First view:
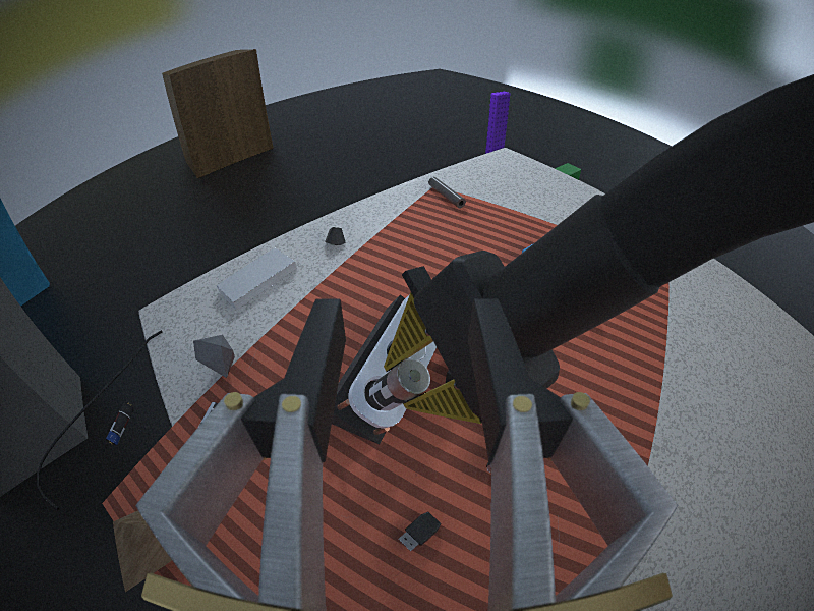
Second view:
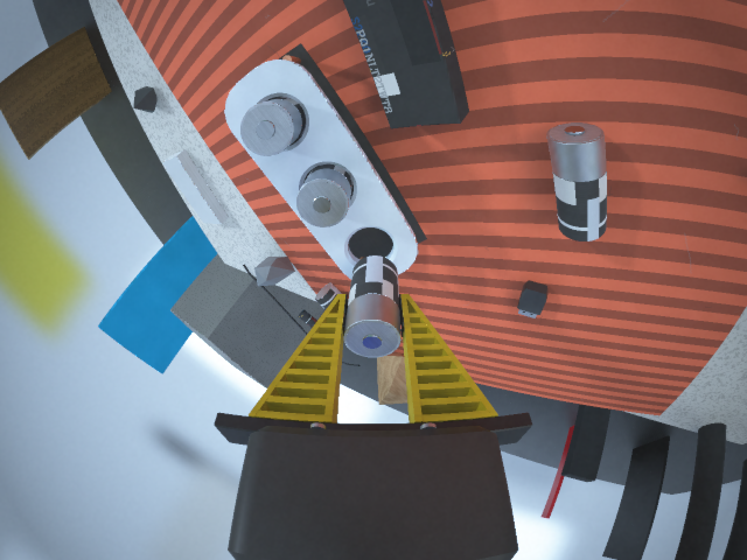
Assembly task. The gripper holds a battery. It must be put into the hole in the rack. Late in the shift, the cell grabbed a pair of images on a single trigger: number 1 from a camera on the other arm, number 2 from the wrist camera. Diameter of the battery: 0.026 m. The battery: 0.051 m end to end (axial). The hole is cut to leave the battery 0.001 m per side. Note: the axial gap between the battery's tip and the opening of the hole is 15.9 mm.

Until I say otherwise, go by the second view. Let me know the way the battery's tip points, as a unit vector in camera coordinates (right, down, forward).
[0.03, -0.63, 0.78]

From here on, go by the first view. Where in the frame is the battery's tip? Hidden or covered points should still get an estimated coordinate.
x=384, y=395

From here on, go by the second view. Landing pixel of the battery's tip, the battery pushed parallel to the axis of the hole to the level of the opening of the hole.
x=375, y=259

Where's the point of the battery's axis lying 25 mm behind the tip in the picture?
x=373, y=303

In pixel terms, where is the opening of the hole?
x=370, y=249

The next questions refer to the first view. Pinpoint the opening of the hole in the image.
x=380, y=393

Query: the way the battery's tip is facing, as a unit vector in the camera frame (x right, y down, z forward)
[-0.47, 0.46, 0.75]

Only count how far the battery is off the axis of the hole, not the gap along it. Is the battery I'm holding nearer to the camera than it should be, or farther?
It's nearer than it should be.

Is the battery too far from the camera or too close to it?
Too close to the camera, by 7 mm.

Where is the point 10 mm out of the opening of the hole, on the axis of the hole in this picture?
x=386, y=391

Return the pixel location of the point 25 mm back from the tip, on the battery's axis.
x=398, y=386

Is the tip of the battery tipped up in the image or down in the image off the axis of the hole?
down

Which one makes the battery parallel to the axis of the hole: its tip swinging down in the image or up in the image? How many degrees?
2° up

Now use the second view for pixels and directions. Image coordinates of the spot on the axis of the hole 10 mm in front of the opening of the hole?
x=370, y=258

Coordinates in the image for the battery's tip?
x=375, y=274

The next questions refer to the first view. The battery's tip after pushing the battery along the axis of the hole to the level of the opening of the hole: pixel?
x=375, y=399

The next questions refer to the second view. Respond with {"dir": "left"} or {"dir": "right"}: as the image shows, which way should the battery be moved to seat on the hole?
{"dir": "left"}

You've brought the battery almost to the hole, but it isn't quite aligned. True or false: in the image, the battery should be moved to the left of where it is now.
True
